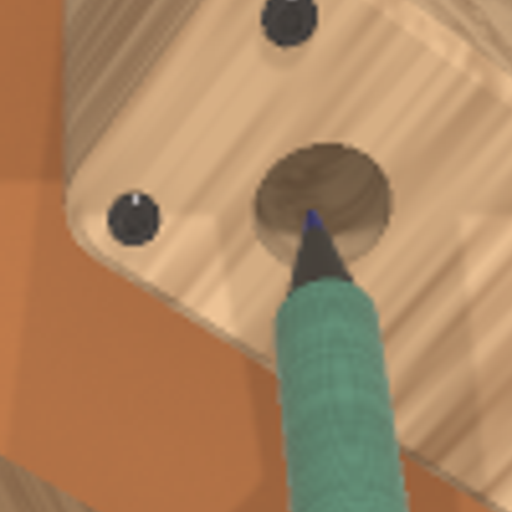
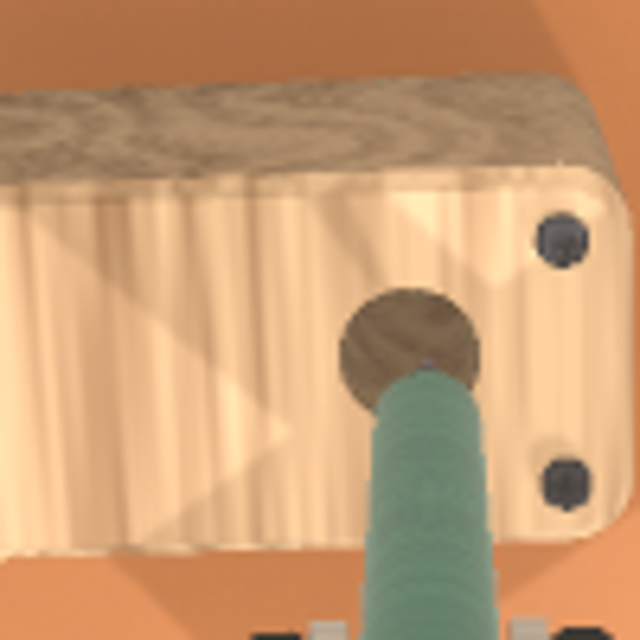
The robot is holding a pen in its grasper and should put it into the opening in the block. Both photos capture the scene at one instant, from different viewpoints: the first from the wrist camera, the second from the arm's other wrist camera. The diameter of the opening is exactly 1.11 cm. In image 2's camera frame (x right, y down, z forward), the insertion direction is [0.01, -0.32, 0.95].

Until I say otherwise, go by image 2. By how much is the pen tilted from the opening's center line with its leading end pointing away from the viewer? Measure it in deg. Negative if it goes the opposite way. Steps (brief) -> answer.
If it were straight, the pen would be seen about 17° from end-on
It's seen about 15° from end-on
Its rear end leans 17 - 15 = 2° toward the viewer, so its leading end points away from the viewer
Final answer: 2
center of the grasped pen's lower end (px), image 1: (311, 213)
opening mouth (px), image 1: (322, 209)
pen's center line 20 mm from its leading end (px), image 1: (329, 353)
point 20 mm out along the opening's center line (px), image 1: (345, 341)
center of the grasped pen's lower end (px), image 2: (426, 364)
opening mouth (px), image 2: (409, 356)
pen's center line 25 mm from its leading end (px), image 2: (427, 460)
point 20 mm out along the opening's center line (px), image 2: (409, 437)
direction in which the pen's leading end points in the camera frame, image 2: [0.01, -0.29, 0.96]
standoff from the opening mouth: 2.2 mm
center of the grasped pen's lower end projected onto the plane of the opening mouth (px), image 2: (426, 356)
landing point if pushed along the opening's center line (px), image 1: (309, 199)
